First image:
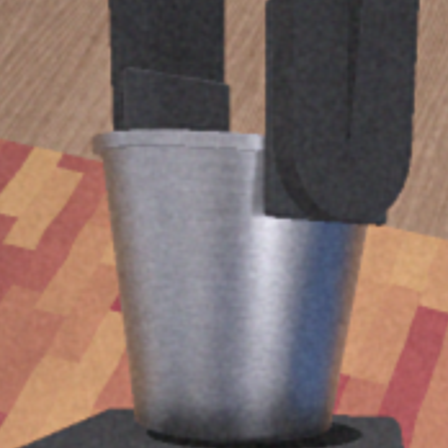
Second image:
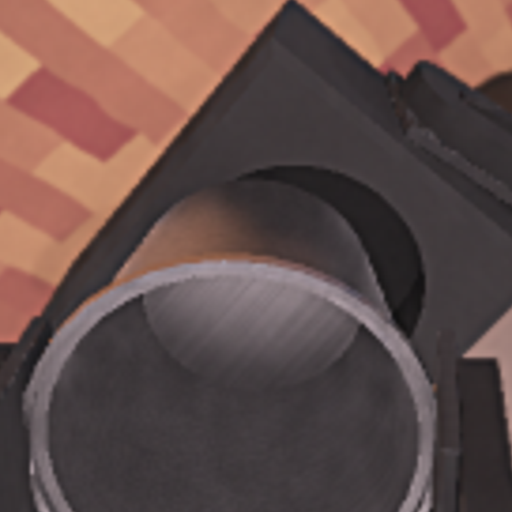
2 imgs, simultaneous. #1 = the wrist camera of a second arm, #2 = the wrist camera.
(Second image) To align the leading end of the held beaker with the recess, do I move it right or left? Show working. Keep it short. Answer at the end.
Leading end at x=255, y=290, recess at x=299, y=285
Gap along the axis ≈ 1.2 mm
Pushed straight in, it lands at x=255, y=287
Its miss has a component of 41.8 px left
Scale that way ≈ 6.91 px/mm
Offset = 41.8 / 6.91 = 6.0 mm
So: Right

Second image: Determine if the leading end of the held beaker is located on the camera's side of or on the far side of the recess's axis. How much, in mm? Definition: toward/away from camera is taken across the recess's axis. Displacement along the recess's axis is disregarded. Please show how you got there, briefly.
The second image: leading end at x=255, y=290, recess at x=299, y=285
The first image: leading end at x=233, y=420, recess at x=255, y=431
Let g be the gap along the axis, d the offset away from the second image's camera, and s the offset to the right in the second image
s ≈ -6.0 mm
In the second image it looks 2.1 mm out along the axis: 0.42 g + 0.91 d + 0.04 s = 2.1
In the first image it looks 2.0 mm out along the axis: 0.99 g - 0.05 d - 0.15 s = 2.0
Solving: g = 1.2 mm, d = 2.0 mm
So: 2.0 mm to the far side

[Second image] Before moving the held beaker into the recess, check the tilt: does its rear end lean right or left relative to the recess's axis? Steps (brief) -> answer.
Leading end at x=255, y=290
30 mm back along its center line: x=242, y=391
If it were straight, that would be at x=226, y=390
The difference has a component of 14.8 px right
At about 8.15 px/mm, that's 14.8 / 8.15 = 1.8 mm
Its rear end leans asin(1.8 / 30) = 3° that way, so its leading end points left
So: Right
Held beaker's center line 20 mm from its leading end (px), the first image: x=237, y=304
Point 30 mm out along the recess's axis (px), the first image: x=256, y=250
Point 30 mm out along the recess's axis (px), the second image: x=279, y=383
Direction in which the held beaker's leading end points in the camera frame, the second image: [-0.05, -0.44, 0.90]
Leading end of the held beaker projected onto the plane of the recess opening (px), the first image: x=233, y=426

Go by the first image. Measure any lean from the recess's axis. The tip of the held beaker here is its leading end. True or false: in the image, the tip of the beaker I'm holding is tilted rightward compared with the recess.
False

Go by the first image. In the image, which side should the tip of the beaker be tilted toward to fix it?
Right
